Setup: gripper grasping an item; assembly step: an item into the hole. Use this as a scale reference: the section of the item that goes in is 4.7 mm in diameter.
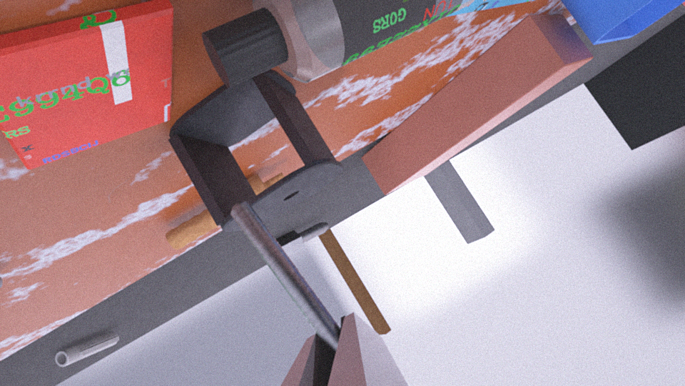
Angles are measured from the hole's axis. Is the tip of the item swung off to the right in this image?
No.
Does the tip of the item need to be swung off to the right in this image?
Yes.
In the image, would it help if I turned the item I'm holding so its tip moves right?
Yes
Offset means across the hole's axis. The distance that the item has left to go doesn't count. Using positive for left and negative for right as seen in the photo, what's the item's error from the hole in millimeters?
+12.5 mm
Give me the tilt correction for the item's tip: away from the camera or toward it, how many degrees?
Toward the camera, 5°
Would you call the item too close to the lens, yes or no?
Yes
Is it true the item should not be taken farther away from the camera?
No
